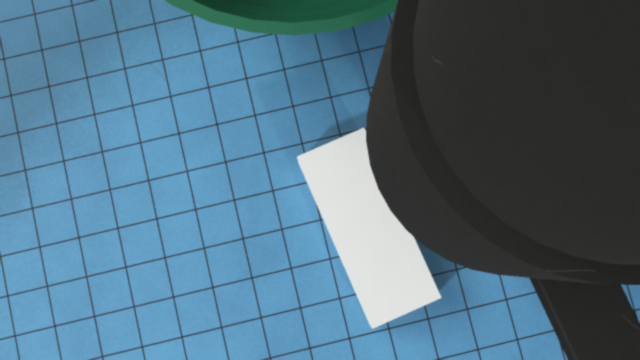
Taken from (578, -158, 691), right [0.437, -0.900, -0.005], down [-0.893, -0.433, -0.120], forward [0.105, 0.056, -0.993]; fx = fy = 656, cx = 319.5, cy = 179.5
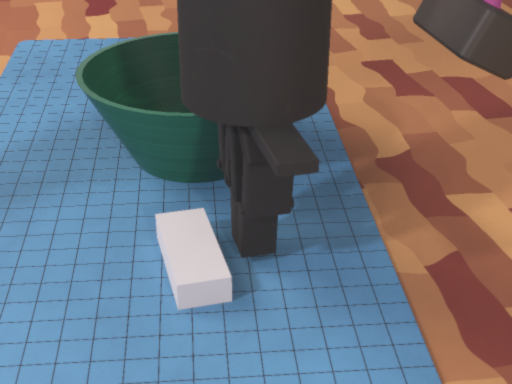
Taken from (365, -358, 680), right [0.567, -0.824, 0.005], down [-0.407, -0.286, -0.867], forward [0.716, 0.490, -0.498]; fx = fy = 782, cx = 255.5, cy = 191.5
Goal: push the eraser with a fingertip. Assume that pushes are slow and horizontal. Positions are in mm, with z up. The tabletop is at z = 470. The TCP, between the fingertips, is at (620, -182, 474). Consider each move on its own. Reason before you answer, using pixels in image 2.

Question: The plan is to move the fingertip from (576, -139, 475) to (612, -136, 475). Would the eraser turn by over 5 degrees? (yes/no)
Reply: Center of mass: (191, 255)
Path: (122, 255) to (166, 219)
Looking along the push, its line passes 29 mm left of the center of mass.
Pushing on the left turns it clockwise.
Answer: yes

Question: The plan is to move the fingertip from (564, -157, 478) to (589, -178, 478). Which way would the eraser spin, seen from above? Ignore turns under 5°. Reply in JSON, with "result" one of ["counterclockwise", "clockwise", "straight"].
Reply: Center of mass: (191, 255)
Path: (131, 276) to (204, 265)
Looking along the push, its line passes 12 mm right of the center of mass.
Pushing on the right turns it counterclockwise.
Answer: {"result": "counterclockwise"}

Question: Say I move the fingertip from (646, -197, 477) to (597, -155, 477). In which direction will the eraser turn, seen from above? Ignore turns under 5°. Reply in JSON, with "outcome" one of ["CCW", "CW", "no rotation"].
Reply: Center of mass: (191, 255)
Path: (307, 225) to (176, 243)
Looking along the push, its line passes 11 mm right of the center of mass.
Pushing on the right turns it counterclockwise.
Answer: {"outcome": "CCW"}
